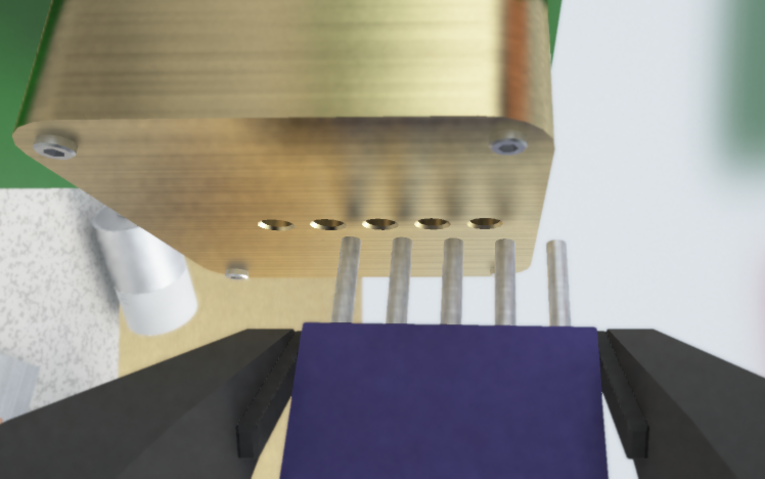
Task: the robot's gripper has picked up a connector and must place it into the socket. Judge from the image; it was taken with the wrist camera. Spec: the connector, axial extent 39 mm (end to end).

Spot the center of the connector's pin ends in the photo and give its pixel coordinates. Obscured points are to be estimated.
(453, 242)
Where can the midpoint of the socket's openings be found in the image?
(380, 224)
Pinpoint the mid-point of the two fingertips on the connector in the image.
(450, 342)
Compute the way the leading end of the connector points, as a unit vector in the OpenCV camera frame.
[0.02, -0.86, 0.51]
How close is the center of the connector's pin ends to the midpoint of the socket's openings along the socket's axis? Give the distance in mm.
2 mm
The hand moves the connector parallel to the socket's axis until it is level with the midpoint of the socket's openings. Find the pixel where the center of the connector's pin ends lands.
(453, 230)
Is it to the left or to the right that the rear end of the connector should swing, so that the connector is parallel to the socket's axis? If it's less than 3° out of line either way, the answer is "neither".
neither
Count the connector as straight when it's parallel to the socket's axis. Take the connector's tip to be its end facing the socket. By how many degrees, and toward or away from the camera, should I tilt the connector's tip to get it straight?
8 degrees, toward the camera.
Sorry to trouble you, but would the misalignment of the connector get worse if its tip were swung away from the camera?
Yes
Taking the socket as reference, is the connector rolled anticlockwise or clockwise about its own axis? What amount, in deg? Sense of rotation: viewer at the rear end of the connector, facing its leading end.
Clockwise, 1°
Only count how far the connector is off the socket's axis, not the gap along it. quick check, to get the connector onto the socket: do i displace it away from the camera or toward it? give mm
toward the camera, 2 mm
